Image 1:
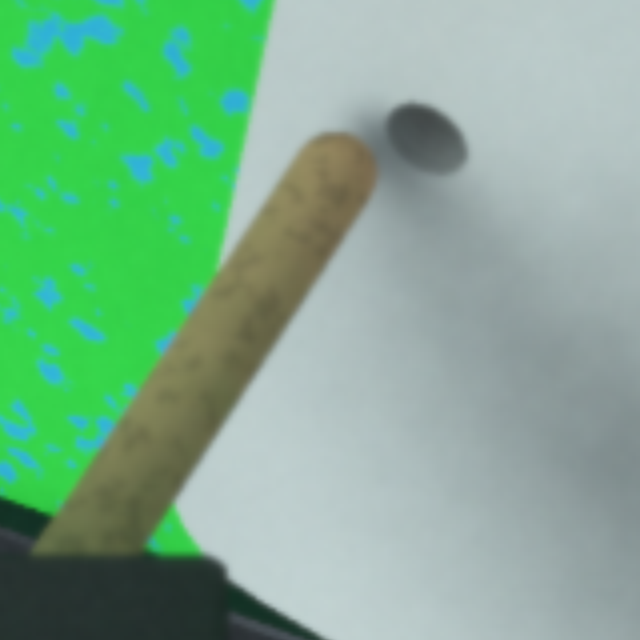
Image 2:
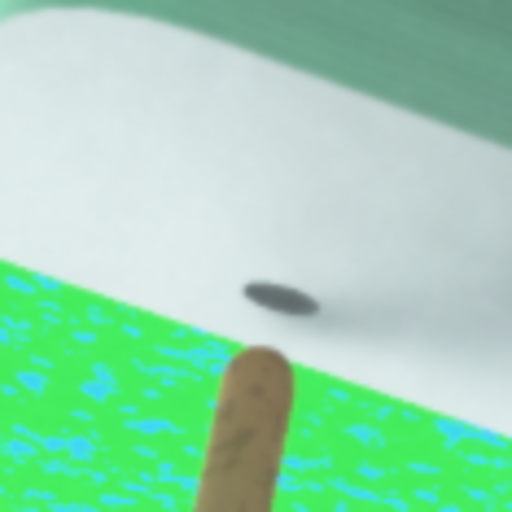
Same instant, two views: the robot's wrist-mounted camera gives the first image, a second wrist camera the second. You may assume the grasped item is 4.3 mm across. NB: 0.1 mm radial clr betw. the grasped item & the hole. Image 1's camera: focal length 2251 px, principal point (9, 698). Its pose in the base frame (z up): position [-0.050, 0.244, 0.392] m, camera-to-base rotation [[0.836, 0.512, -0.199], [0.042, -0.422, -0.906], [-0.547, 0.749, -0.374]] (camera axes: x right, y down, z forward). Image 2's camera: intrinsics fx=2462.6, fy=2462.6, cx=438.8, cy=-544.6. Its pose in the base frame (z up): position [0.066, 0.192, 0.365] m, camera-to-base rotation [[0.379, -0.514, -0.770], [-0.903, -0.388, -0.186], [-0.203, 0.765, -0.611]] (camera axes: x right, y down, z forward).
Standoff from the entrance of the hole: 1.9 mm
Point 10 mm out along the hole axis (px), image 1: (326, 276)
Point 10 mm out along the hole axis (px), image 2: (235, 479)
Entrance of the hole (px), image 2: (280, 299)
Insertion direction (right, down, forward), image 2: [0.20, -0.77, 0.61]
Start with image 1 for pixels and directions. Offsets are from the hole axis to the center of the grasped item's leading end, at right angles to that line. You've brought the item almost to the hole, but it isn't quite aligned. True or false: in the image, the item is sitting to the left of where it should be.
True
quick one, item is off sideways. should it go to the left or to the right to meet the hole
to the right
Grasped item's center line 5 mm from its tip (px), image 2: (247, 437)
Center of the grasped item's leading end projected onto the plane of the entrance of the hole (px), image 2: (274, 315)
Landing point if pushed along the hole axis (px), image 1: (372, 120)
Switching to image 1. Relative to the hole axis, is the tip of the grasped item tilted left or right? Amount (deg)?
Left, 3°
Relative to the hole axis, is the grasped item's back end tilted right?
Yes
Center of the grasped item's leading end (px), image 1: (353, 146)
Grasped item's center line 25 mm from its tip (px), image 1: (103, 526)
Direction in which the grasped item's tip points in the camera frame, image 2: [0.16, -0.75, 0.64]
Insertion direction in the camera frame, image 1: [0.55, -0.75, 0.37]
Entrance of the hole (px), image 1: (426, 139)
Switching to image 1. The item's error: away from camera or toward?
Away from the camera.
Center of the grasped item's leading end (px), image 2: (266, 348)
